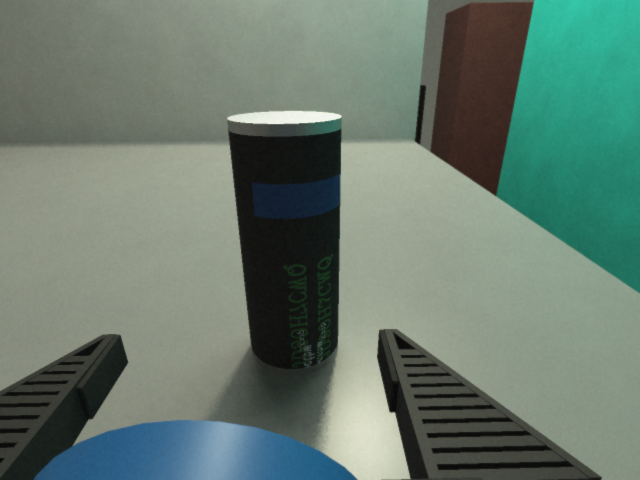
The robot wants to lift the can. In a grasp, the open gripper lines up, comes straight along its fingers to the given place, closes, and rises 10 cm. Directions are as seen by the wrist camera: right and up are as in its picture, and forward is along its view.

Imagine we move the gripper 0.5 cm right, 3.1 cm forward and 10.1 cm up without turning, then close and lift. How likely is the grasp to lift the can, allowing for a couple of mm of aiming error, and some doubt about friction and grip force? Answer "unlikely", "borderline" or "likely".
unlikely

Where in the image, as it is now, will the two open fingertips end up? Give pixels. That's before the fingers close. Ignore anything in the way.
(175, 90) and (378, 88)

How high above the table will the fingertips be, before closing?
14.6 cm

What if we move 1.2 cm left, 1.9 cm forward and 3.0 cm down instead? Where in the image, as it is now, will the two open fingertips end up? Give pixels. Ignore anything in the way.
(120, 409) and (340, 404)

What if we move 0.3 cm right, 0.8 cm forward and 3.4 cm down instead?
(145, 434) and (383, 428)

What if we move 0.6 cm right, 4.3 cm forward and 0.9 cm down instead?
(187, 340) and (376, 337)

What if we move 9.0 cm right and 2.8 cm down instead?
(388, 429) and (638, 424)

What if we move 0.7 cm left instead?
(104, 348) and (356, 343)

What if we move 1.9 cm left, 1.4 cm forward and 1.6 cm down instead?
(94, 380) and (323, 375)

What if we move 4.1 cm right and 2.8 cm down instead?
(244, 429) and (496, 423)

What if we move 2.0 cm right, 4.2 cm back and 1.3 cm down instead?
(115, 458) and (489, 449)
